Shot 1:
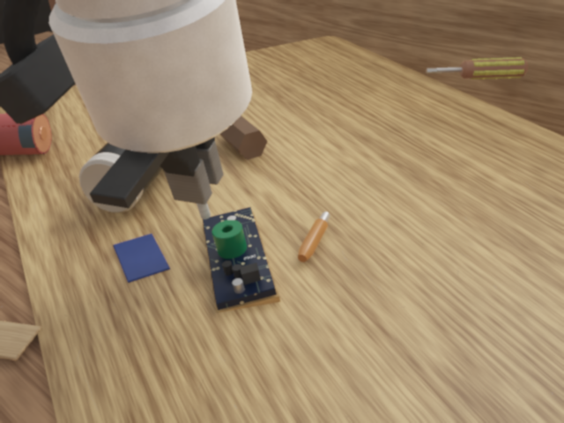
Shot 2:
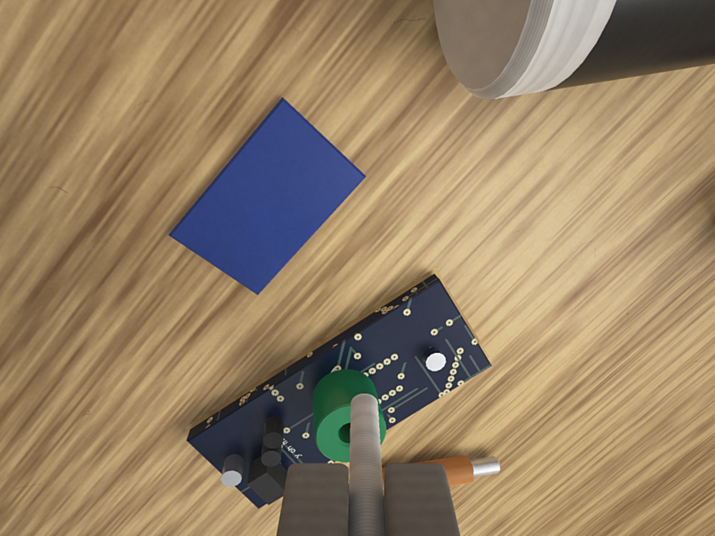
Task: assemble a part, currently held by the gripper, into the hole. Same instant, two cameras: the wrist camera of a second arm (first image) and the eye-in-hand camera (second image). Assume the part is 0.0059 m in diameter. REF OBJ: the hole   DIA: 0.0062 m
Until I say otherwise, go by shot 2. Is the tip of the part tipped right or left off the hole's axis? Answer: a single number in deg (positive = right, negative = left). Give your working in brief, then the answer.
Tip at (364, 404)
20 mm back along its center line: (365, 484)
If it were straight, that would be at (381, 476)
The difference has a component of 16.9 px left
At about 5.75 px/mm, that's 16.9 / 5.75 = 2.9 mm
Its back end leans asin(2.9 / 20) = 8° that way, so its tip points right
Answer: +8

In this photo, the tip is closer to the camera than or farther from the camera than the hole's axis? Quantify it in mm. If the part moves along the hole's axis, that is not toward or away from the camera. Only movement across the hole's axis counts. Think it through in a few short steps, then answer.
Shot 2: tip at (364, 404), hole at (351, 434)
Shot 1: tip at (205, 215), hole at (226, 228)
Let g be the gap along the axis, d the offset away from shot 2's camera, and s the offset to the right in shot 2
s ≈ 4.4 mm
In shot 2 it looks -5.6 mm out along the axis: 0.66 g + 0.75 d - 0.02 s = -5.6
In shot 1 it looks 10.4 mm out along the axis: 0.82 g - 0.24 d + 0.53 s = 10.4
Solving: g = 6.1 mm, d = -12.7 mm
Answer: closer, 12.7 mm

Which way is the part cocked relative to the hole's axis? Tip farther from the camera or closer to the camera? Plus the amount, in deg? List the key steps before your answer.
If it were straight, the part would be seen about 38° from end-on
It's seen about 42° from end-on
Its back end leans 42 - 38 = 4° farther from the camera, so its tip points closer to the camera
Answer: closer, 4 degrees
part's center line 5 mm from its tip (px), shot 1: (203, 209)
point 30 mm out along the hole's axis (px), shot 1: (214, 184)
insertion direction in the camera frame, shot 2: [-0.14, -0.32, 0.94]
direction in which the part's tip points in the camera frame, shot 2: [0.00, -0.41, 0.91]
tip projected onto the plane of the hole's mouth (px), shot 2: (360, 387)
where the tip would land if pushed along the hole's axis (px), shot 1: (208, 224)
